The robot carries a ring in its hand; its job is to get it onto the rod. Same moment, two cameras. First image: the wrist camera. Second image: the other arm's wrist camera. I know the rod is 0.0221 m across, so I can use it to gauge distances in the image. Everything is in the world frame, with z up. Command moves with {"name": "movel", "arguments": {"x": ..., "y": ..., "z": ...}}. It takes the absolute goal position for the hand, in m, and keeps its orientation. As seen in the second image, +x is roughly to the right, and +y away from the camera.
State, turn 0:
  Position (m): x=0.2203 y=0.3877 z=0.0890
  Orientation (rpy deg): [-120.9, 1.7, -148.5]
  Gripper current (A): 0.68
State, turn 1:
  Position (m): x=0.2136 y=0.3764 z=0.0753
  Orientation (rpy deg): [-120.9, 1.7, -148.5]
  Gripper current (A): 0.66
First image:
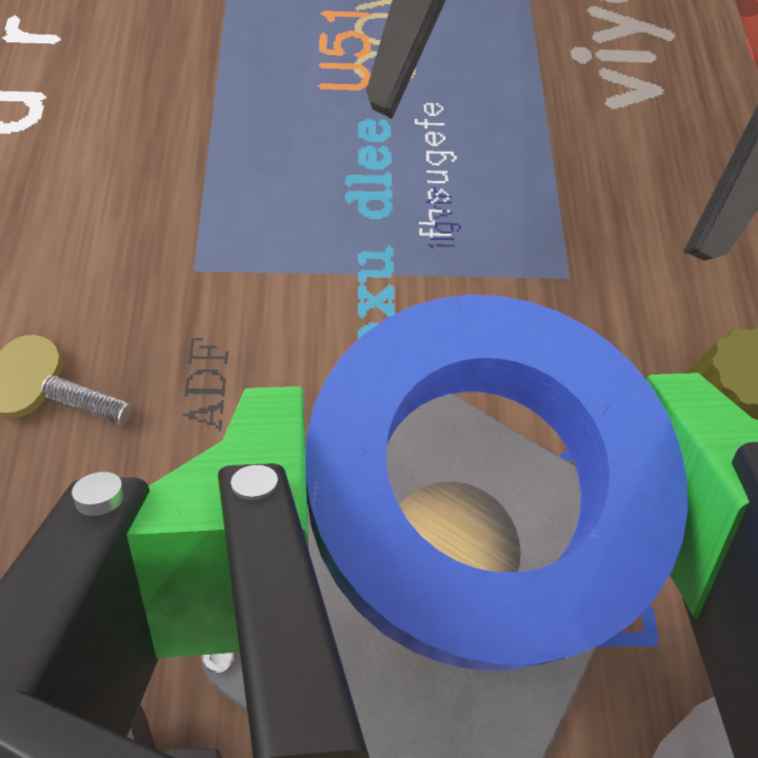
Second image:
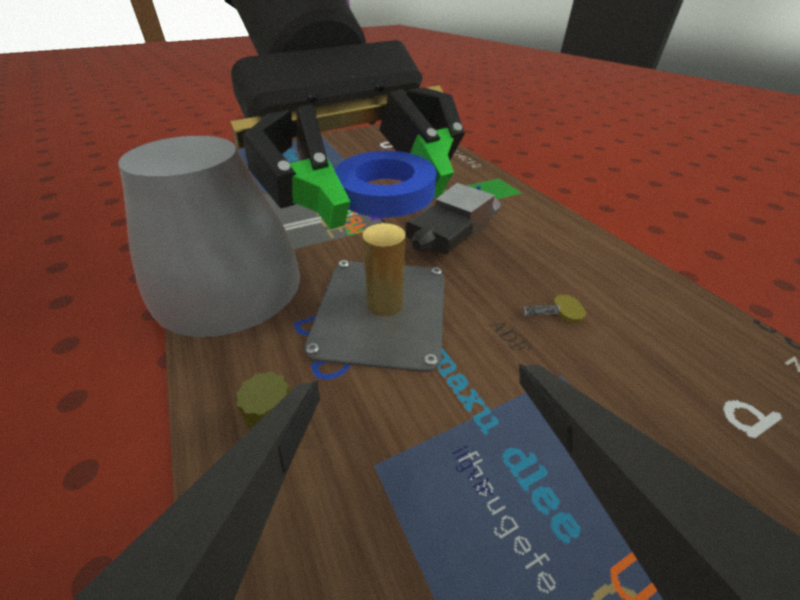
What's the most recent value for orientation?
[-120.9, 1.7, -148.5]
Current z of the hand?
0.0753
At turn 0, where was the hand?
x=0.2203 y=0.3877 z=0.0890
